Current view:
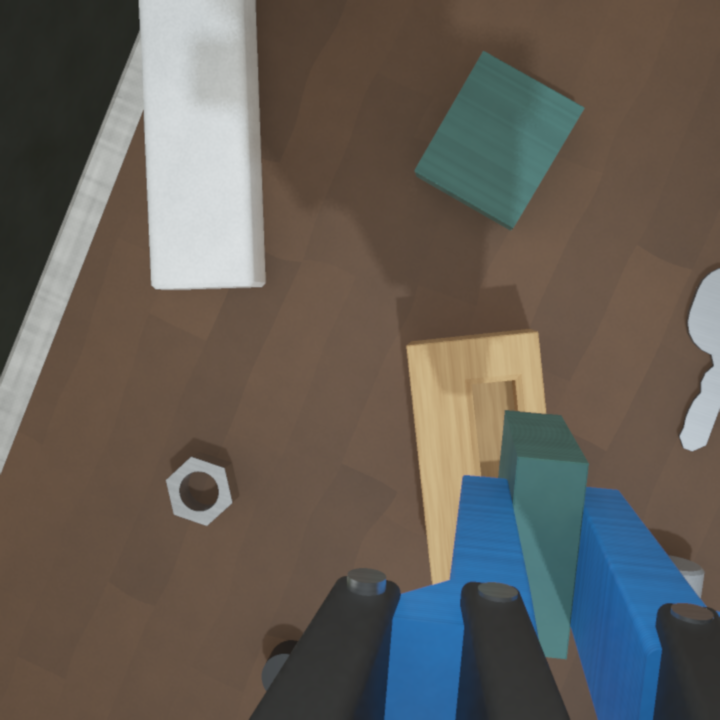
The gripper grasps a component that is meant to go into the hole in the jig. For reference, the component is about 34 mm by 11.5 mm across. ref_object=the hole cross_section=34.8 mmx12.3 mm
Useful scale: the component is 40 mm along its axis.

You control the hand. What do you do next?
Tilt the component's tail end 4 degrees toward the top of the picture, pivoting on its leading end. Turn it 11 degrees counterclockwise, as seen from its tail end. Move the component 2.1 mm left. Then slide it straight in.
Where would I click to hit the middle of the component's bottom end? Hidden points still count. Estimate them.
[524, 491]
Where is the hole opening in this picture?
[499, 443]
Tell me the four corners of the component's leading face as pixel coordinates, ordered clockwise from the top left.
[504, 409], [561, 414], [544, 572], [489, 566]
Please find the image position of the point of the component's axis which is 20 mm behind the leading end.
[532, 521]
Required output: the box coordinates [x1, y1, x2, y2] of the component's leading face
[489, 409, 561, 572]
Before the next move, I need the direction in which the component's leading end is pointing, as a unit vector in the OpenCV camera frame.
[0.10, -0.14, 0.98]
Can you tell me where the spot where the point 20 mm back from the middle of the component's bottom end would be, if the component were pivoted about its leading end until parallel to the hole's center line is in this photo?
[532, 513]
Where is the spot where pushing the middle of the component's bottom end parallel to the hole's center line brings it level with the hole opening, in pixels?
[507, 443]
